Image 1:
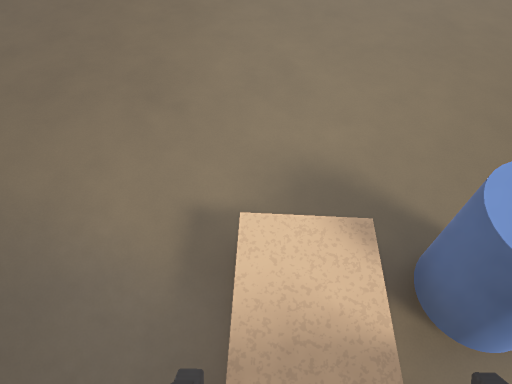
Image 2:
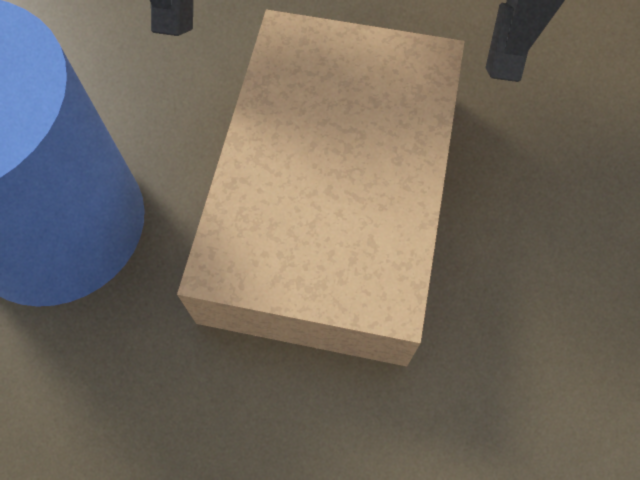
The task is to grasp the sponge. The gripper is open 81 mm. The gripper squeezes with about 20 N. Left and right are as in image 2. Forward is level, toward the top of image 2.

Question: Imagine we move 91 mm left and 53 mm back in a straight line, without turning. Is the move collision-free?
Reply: No.
